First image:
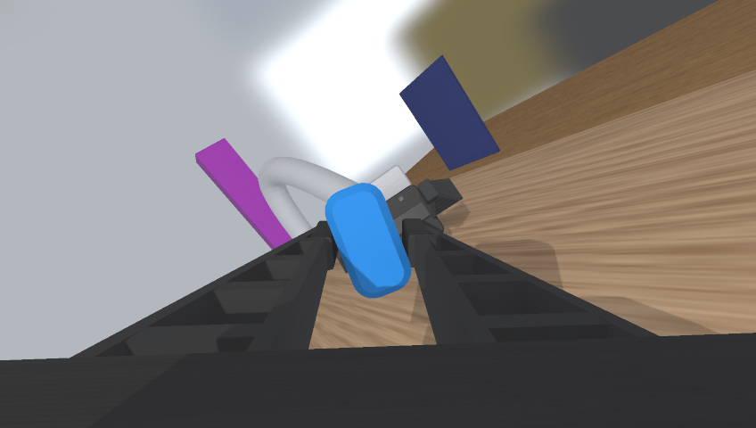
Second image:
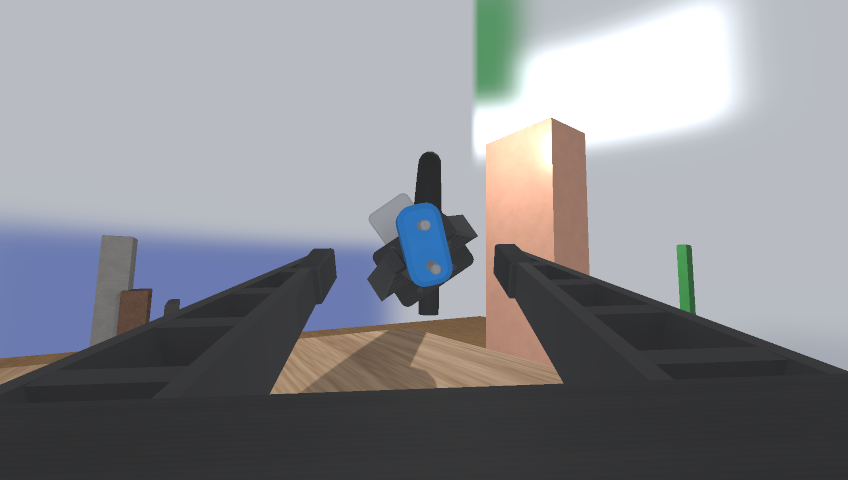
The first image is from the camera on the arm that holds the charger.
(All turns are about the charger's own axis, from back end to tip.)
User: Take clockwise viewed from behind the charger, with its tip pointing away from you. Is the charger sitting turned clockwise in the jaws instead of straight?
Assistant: no
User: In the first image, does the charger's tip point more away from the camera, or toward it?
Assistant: away
